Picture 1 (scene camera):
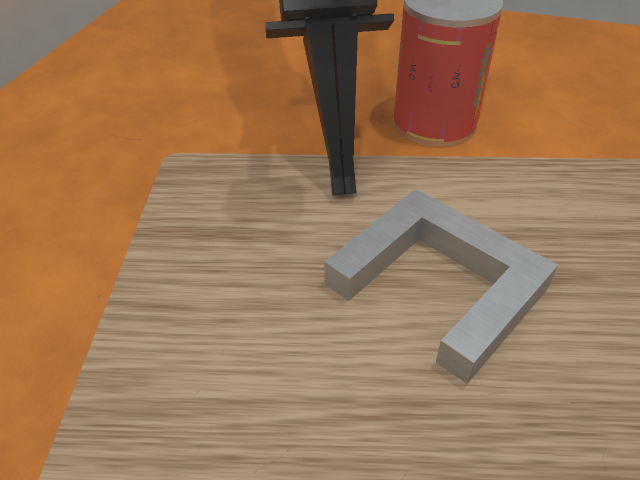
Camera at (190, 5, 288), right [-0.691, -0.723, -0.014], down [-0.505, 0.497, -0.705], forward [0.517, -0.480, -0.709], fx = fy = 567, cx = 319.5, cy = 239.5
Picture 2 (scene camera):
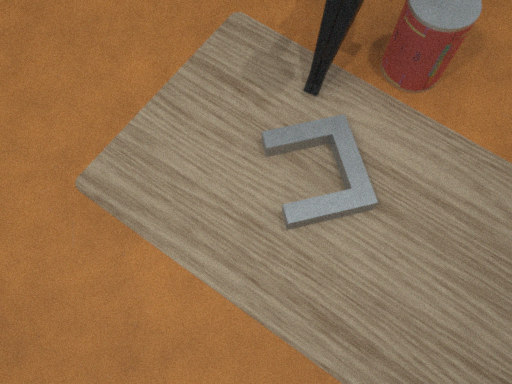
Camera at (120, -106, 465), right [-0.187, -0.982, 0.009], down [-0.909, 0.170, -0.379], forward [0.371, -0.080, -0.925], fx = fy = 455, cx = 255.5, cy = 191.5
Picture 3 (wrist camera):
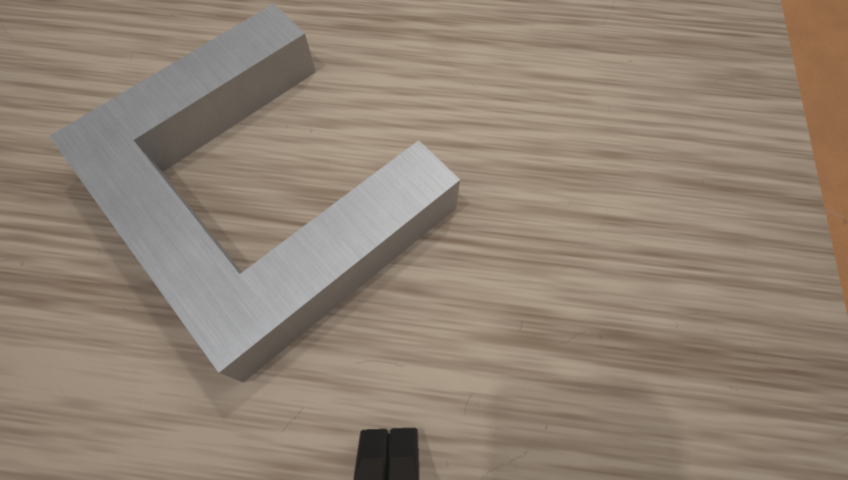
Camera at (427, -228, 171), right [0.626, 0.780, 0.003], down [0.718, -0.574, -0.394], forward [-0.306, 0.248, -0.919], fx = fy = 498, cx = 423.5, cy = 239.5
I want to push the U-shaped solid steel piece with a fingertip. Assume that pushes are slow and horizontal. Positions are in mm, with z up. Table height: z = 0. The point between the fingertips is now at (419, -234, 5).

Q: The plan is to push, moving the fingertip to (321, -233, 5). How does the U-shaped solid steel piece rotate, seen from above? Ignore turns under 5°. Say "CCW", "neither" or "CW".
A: CW

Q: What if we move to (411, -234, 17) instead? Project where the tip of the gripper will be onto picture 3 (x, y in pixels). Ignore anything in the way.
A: (371, 420)

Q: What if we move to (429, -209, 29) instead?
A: (480, 411)
